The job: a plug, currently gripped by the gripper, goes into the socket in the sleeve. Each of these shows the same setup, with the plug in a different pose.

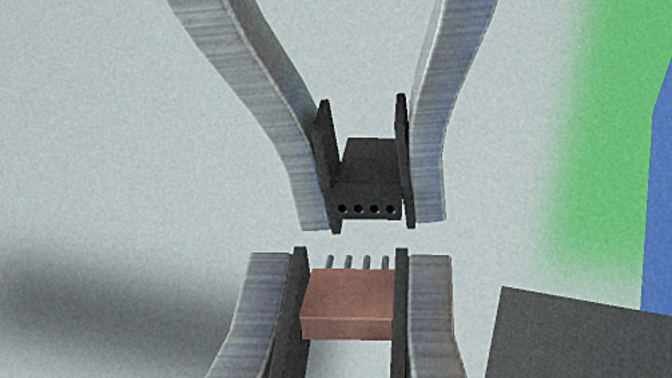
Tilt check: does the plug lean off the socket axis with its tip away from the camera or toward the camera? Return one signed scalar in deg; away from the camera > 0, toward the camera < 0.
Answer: 0

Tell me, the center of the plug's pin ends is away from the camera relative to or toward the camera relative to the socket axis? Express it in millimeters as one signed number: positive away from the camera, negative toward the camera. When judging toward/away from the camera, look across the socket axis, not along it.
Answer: 0.0

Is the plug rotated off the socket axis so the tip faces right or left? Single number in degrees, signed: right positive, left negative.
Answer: 0

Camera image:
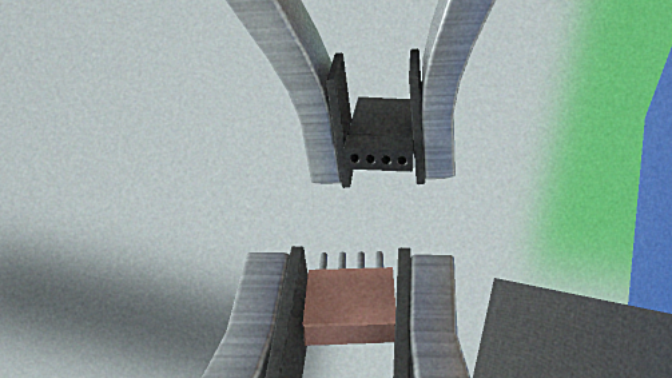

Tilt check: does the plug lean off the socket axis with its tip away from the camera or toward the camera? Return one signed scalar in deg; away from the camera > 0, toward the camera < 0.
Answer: -4

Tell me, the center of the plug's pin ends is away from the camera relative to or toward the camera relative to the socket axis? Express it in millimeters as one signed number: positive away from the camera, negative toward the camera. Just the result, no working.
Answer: 8.8

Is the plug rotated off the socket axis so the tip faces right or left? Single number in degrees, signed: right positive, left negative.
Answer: -5

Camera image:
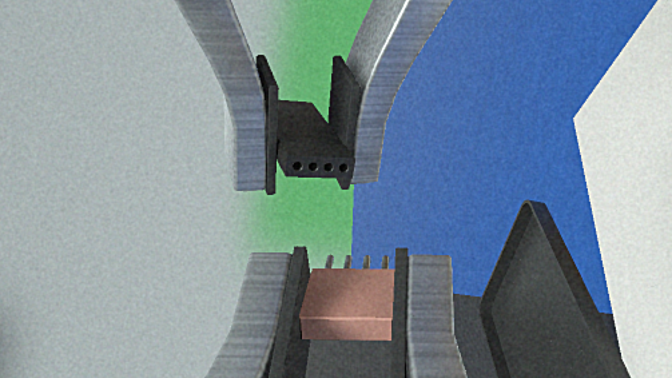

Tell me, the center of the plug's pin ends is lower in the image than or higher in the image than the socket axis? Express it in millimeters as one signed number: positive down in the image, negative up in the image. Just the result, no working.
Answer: 6.0

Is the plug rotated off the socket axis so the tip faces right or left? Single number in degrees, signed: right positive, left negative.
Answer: 22

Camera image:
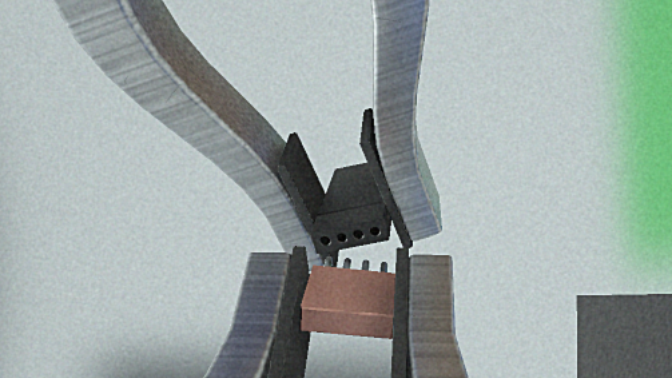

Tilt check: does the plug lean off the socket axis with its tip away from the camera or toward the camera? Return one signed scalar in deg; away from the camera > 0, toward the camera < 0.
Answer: 2

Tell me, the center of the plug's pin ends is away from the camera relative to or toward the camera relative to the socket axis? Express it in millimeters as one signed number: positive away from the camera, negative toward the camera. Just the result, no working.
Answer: 0.1

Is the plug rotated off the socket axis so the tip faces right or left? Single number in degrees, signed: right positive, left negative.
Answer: -1

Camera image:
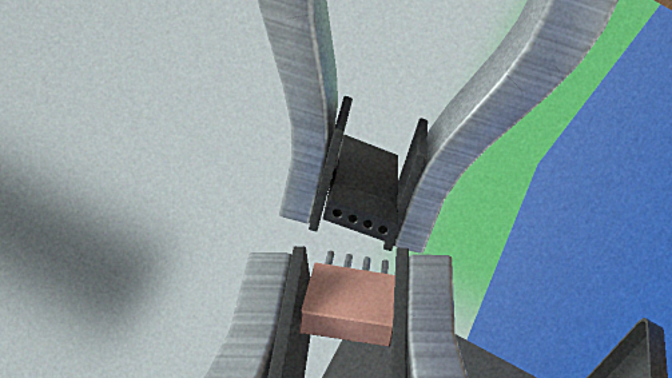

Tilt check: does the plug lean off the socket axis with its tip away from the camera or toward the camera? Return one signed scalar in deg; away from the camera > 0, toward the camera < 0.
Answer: 1

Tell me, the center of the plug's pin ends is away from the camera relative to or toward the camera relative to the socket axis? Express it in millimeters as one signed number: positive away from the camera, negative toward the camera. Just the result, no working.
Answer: -1.6

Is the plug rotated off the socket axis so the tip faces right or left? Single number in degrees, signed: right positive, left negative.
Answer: 2

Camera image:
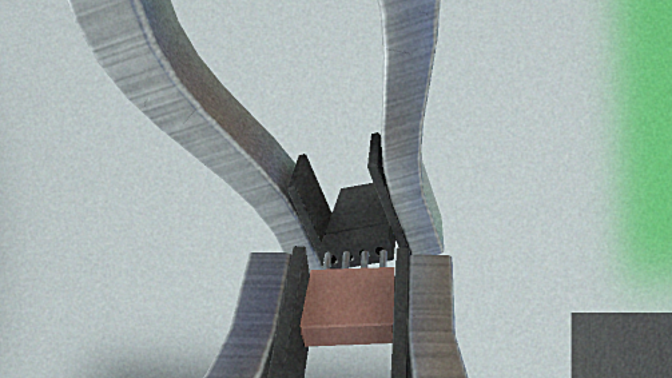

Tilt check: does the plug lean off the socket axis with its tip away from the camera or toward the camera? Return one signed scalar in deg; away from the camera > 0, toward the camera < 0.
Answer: -9

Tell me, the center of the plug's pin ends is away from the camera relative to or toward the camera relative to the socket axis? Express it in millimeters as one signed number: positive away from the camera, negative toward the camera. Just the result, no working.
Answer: -7.0

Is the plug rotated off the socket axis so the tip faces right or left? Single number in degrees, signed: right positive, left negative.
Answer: -4

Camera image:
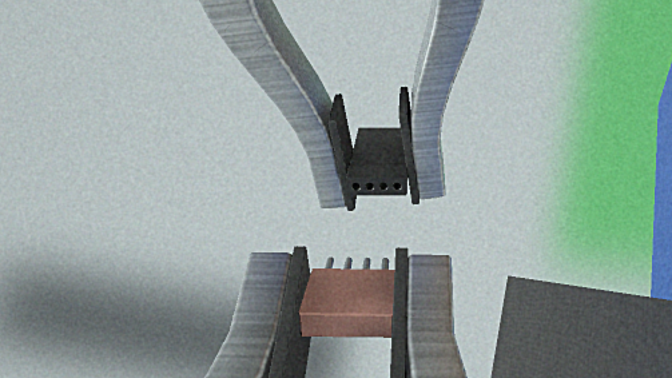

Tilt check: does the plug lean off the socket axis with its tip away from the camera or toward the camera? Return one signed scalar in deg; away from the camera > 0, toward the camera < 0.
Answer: 3

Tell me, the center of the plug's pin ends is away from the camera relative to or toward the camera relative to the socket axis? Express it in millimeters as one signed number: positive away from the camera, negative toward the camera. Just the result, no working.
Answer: -5.0
